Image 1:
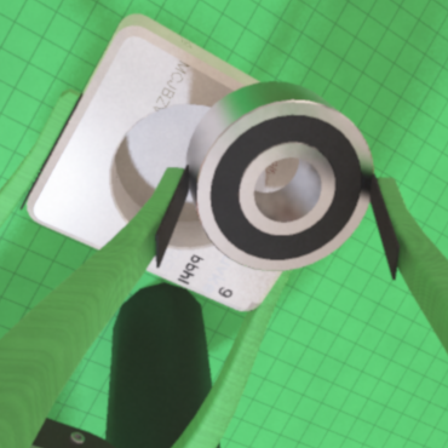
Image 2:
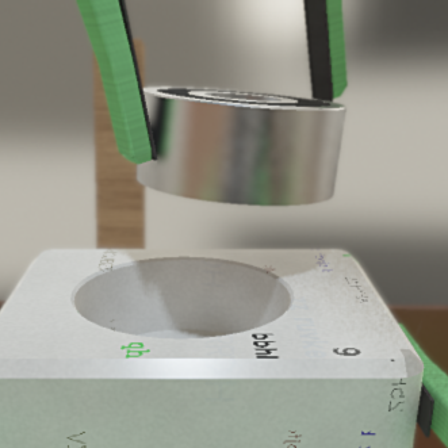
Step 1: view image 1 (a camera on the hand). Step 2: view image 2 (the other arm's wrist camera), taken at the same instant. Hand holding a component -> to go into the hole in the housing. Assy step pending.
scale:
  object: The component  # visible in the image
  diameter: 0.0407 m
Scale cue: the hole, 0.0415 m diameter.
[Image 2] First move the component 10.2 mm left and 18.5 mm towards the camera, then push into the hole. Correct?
No. Swing the component's back end 4° left and 2° towards the camera, pivoting on its leading end. Then make that move, and slide it straight in.
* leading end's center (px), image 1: (268, 163)
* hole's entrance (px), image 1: (190, 179)
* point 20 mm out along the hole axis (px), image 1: (194, 210)
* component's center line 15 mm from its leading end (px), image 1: (285, 186)
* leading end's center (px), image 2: (234, 183)
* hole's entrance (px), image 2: (182, 291)
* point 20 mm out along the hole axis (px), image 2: (181, 189)
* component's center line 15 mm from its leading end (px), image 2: (241, 108)
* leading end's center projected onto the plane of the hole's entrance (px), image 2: (233, 261)
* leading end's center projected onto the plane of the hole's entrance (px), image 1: (258, 141)

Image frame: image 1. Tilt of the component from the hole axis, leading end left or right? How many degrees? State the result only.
left, 4°
